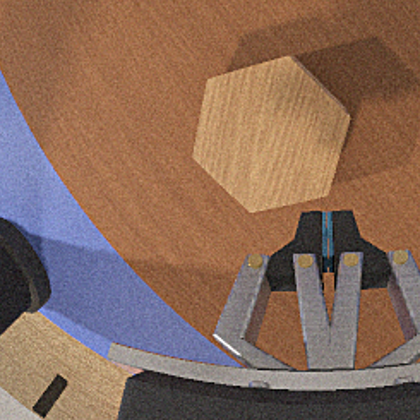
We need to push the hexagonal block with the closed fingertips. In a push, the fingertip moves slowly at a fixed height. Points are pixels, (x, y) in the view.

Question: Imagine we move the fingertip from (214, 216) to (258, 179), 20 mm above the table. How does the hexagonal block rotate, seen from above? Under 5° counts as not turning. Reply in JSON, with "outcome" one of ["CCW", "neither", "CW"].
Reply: {"outcome": "CCW"}
